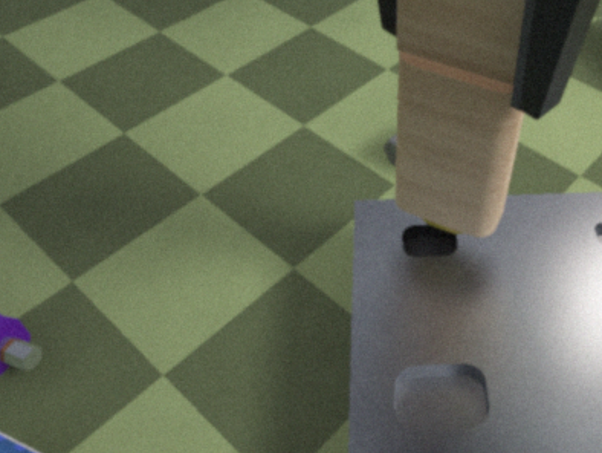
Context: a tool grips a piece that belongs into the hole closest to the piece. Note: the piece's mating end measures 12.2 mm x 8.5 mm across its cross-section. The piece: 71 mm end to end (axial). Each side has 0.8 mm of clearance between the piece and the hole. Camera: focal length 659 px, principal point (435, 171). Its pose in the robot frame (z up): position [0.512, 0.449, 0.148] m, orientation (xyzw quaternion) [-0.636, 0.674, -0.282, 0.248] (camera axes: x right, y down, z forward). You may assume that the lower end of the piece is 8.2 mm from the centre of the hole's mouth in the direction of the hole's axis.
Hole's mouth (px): (429, 240)
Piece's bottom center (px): (447, 216)
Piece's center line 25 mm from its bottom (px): (456, 144)
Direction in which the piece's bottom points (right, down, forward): [-0.06, 0.66, 0.75]
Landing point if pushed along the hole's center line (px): (446, 237)
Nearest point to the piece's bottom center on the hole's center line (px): (430, 218)
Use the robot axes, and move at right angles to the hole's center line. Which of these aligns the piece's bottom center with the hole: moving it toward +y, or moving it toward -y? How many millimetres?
4.2 mm +y
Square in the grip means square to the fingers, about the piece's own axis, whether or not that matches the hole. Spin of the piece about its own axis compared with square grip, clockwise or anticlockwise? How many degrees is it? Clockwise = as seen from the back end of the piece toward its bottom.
21° anticlockwise
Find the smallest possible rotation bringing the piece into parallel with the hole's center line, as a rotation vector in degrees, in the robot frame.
[-2, 3, 0]
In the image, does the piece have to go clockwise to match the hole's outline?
No.
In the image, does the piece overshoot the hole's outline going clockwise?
Yes.
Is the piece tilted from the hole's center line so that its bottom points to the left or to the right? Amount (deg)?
2° left
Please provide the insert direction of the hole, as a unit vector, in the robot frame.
[0.00, 0.00, -1.00]
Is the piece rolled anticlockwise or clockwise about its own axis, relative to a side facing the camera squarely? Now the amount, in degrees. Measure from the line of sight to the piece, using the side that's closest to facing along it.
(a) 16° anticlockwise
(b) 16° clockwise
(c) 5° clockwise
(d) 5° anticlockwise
b
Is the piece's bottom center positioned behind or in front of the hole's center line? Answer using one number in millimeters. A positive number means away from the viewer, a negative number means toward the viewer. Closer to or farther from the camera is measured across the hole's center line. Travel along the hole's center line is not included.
0.9
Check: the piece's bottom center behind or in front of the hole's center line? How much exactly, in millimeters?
0.9 mm behind
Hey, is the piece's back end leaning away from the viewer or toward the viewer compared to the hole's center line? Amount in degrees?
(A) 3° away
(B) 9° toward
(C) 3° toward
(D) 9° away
C
